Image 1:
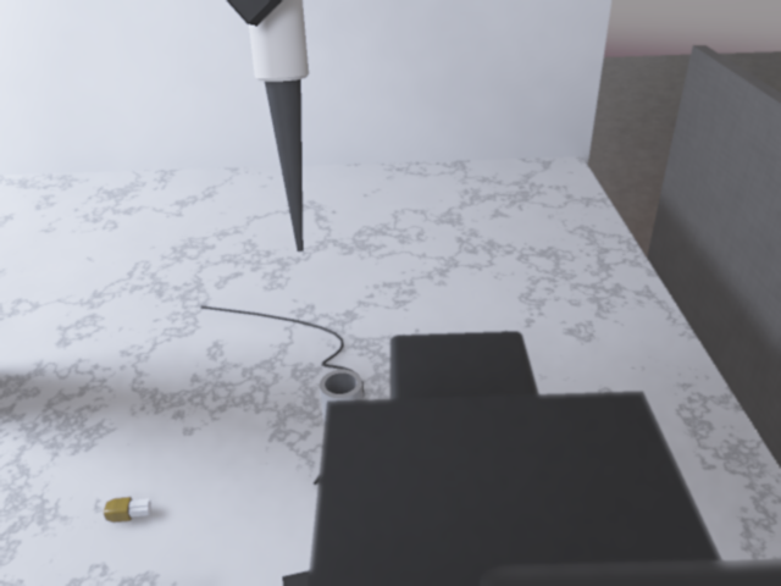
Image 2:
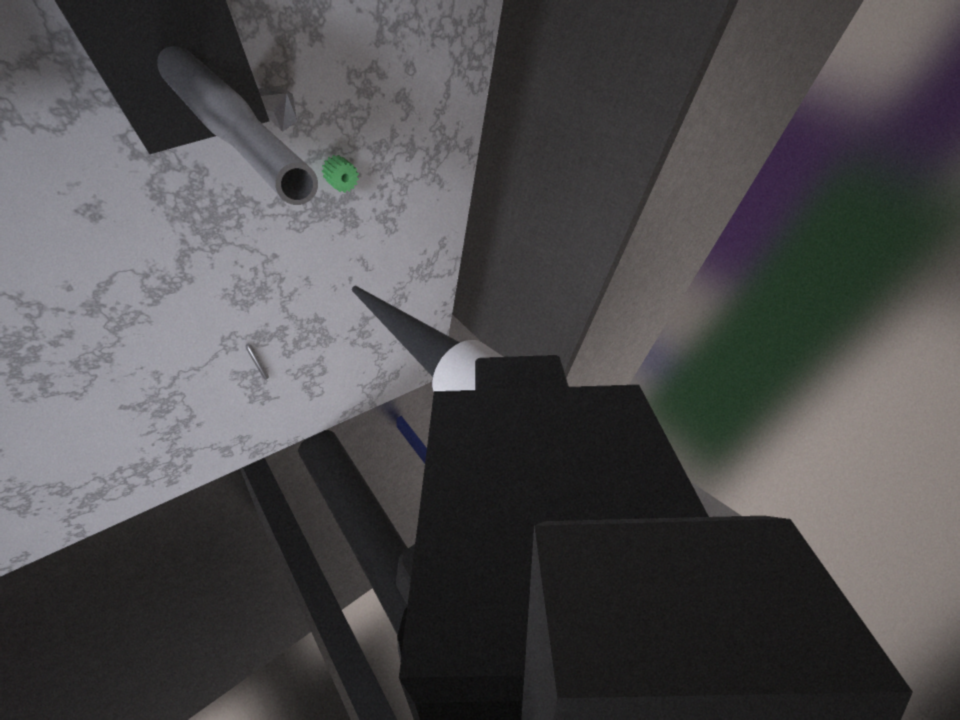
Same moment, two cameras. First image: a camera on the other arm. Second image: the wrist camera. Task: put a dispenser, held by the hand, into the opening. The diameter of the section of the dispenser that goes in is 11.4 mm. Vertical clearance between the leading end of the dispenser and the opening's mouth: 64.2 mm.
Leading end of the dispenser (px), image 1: (300, 250)
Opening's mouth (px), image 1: (340, 383)
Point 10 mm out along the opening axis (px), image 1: (338, 363)
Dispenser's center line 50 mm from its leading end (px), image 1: (284, 94)
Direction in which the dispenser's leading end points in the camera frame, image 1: [0.05, 0.93, 0.37]
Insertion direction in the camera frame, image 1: [0.03, 0.83, 0.56]
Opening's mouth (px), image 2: (297, 184)
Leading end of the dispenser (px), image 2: (355, 289)
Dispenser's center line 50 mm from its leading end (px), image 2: (448, 361)
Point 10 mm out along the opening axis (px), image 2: (308, 195)
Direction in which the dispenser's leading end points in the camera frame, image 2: [-0.63, -0.44, 0.64]
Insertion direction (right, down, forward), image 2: [-0.62, -0.60, 0.50]
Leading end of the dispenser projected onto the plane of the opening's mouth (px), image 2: (276, 202)
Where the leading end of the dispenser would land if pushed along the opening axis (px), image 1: (317, 394)
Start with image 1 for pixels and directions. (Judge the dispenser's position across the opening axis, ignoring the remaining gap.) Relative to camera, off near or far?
Near
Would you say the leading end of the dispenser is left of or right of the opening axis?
Left
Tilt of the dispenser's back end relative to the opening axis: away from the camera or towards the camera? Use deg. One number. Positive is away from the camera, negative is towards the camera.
12
